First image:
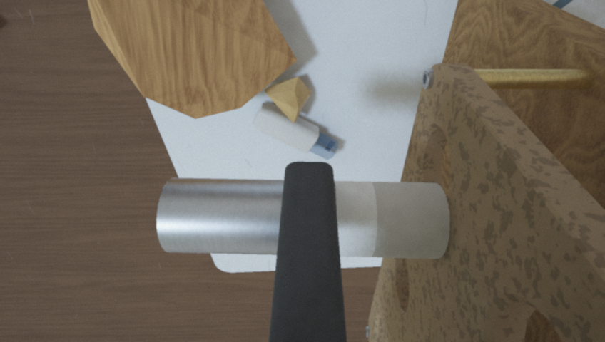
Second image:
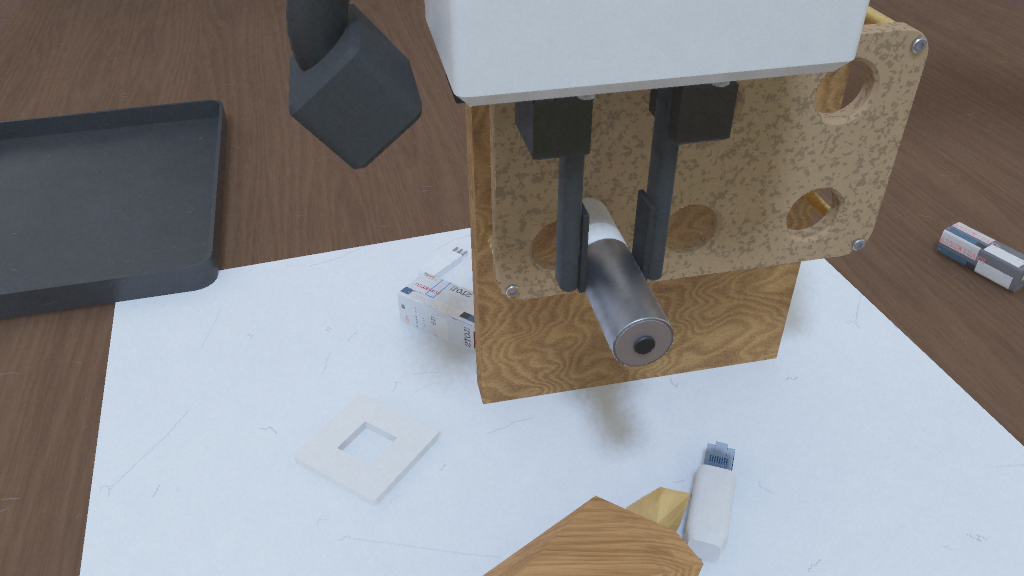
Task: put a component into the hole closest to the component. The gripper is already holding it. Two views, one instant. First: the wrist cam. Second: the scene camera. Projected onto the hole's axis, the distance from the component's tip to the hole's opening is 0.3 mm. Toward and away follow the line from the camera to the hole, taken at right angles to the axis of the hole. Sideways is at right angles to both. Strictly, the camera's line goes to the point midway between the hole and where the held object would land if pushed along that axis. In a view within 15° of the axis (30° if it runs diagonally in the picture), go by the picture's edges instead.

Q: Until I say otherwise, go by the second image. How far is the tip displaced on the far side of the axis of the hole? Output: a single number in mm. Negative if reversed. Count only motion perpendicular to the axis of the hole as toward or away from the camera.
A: -7.0
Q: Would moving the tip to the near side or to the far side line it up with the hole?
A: Far side
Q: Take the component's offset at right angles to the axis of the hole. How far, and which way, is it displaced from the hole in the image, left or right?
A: 10.8 mm right
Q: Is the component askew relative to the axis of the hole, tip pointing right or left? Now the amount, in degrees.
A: 1° right
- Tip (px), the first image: [436, 220]
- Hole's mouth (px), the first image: [431, 170]
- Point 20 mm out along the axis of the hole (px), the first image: [353, 169]
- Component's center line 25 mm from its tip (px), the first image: [333, 218]
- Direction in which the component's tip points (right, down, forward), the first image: [1.00, 0.02, -0.02]
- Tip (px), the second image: [582, 220]
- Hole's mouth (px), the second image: [561, 247]
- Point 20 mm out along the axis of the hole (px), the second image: [576, 281]
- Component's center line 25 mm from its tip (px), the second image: [603, 261]
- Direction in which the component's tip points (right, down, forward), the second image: [-0.20, -0.60, 0.77]
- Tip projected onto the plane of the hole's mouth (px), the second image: [582, 219]
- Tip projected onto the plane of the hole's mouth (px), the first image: [437, 220]
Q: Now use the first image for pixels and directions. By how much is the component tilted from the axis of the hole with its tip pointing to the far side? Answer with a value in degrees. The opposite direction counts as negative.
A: 0
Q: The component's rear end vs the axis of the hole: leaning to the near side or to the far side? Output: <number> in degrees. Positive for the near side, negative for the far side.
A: 0
